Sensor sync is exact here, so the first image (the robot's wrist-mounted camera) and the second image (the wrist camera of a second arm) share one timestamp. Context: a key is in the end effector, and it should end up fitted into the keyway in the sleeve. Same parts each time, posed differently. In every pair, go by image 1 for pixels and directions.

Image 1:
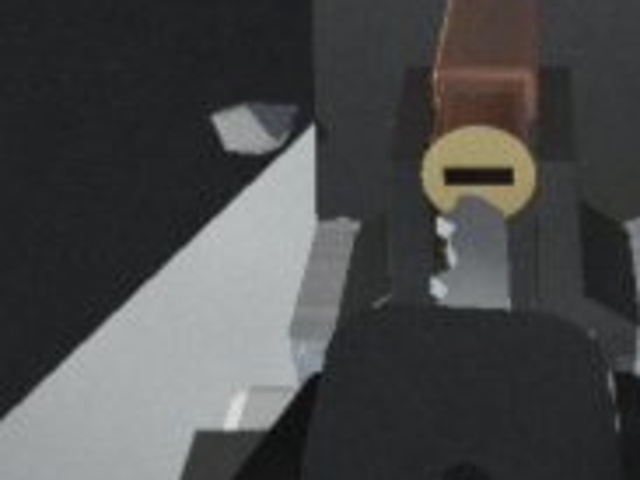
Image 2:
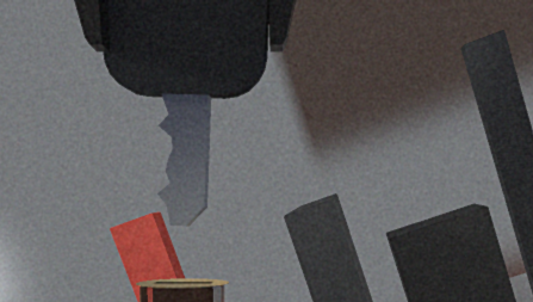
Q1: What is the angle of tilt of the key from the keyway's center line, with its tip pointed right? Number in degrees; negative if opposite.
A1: -2.8
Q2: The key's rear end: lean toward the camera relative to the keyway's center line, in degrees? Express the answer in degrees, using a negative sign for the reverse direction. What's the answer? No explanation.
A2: 0.4
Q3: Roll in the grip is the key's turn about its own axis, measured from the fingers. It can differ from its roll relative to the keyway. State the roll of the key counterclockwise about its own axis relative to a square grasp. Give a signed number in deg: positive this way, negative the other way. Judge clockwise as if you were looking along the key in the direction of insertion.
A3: -6.7
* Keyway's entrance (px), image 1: x=478, y=175

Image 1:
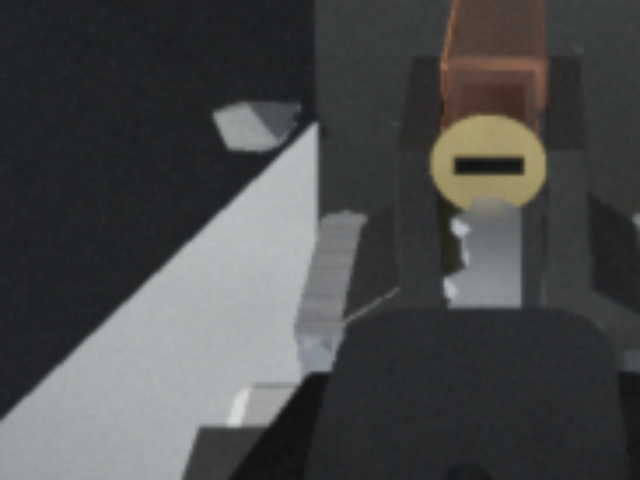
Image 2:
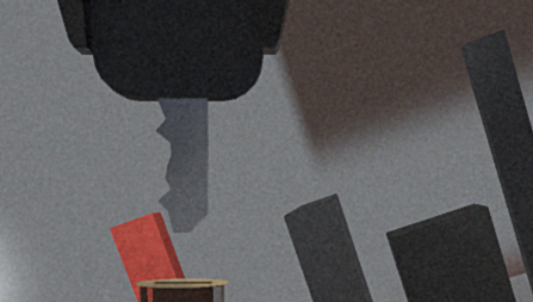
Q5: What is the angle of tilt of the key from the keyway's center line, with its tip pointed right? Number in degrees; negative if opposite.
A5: 0.0
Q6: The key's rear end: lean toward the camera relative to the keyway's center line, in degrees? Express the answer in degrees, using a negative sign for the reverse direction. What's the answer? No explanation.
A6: 0.0
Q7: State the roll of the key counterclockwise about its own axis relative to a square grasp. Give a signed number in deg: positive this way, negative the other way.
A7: 0.0
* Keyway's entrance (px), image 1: x=488, y=165
